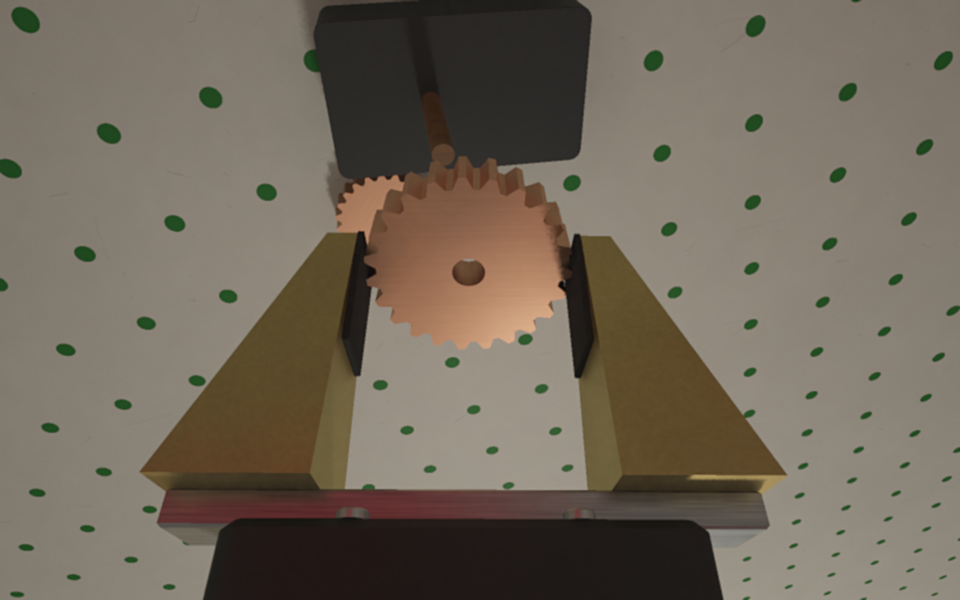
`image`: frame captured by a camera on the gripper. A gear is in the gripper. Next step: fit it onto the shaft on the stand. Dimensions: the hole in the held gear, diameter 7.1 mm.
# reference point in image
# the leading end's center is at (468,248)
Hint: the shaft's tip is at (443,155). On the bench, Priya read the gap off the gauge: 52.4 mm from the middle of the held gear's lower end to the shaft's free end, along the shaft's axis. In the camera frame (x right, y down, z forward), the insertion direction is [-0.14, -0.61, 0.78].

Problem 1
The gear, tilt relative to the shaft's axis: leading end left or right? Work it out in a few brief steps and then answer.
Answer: Leading end at (468,248)
10 mm back along its center line: (468,273)
If it were straight, that would be at (475,273)
The difference has a component of 6.2 px left
At about 4.69 px/mm, that's 6.2 / 4.69 = 1.3 mm
Its rear end leans asin(1.3 / 10) = 7° that way, so its leading end points right
Answer: right

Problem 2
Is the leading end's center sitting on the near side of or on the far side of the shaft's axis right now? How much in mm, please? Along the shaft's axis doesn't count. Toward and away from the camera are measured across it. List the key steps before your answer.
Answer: Leading end at (468,248), shaft at (443,155)
Gap along the axis ≈ 52.4 mm
Pushed straight on, it lands at (445,152)
Its miss has a component of 1.7 px to the near side
Scale that way ≈ 3.17 px/mm
Offset = 1.7 / 3.17 = 0.5 mm
Answer: 0.5 mm to the near side

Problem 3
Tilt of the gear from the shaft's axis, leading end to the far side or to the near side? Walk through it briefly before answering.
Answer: If it were straight, the gear would be seen about 34° from end-on
It's seen about 33° from end-on
Its rear end leans 34 - 33 = 1° to the near side, so its leading end points to the far side
Answer: far side

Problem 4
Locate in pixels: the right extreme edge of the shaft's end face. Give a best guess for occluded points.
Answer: (454,152)

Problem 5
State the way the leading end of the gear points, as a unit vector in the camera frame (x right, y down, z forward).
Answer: [-0.01, -0.61, 0.79]
